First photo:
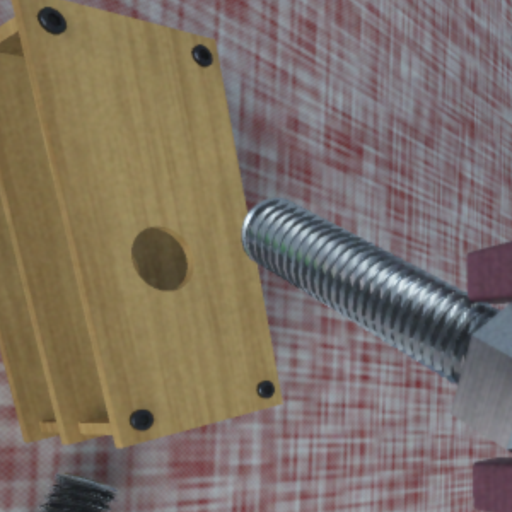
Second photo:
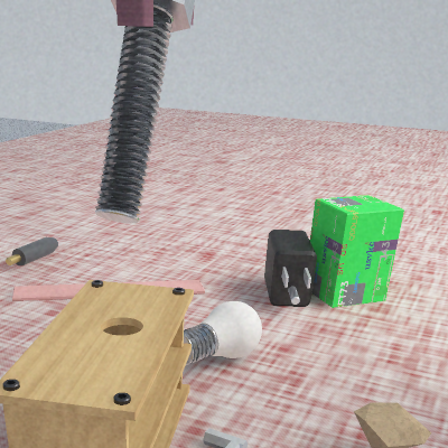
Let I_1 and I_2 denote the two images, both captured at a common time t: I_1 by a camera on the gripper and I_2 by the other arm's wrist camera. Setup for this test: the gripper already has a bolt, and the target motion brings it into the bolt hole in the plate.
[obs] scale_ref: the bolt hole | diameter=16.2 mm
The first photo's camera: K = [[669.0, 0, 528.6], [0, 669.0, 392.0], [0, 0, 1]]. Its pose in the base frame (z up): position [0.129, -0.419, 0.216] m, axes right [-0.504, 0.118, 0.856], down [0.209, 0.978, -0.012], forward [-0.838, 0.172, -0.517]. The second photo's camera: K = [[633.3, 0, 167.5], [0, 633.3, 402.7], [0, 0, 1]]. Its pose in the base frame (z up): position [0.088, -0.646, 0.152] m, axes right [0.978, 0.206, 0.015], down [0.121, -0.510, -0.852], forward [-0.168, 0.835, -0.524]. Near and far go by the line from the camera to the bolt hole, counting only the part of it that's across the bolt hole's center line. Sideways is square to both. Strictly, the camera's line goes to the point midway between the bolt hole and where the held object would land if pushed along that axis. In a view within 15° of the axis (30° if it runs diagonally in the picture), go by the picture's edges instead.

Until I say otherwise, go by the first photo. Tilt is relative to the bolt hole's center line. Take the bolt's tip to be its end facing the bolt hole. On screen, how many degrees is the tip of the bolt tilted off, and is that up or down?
26°, up
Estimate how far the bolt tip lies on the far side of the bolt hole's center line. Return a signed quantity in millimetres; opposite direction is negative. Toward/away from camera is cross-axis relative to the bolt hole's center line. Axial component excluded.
0.7
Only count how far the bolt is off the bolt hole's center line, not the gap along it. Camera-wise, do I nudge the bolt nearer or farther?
nearer
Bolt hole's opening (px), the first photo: (164, 259)
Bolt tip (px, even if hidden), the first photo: (271, 230)
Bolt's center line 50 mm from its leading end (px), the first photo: (433, 322)
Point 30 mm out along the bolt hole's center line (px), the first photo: (239, 243)
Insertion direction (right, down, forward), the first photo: [-0.86, 0.01, 0.52]
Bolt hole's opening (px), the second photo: (122, 326)
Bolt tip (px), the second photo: (116, 218)
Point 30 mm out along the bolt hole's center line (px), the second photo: (120, 248)
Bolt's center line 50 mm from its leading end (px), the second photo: (141, 68)
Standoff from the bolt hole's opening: 41.2 mm
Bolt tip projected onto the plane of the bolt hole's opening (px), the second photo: (119, 327)
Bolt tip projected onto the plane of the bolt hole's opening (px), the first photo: (164, 253)
